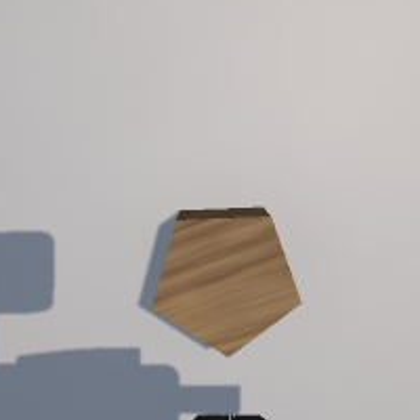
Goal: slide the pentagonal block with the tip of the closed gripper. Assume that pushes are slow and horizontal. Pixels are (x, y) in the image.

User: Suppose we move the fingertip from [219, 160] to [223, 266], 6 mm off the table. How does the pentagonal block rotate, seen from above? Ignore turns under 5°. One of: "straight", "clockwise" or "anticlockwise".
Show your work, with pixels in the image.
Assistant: In the image, it goes mostly down.
The center of mass is at [224, 273]. Projected to the push's height, it's at [223, 267].
The push's line passes through the center of mass.
Pushing down, through the center of mass, slides it with almost no turn.
Answer: straight
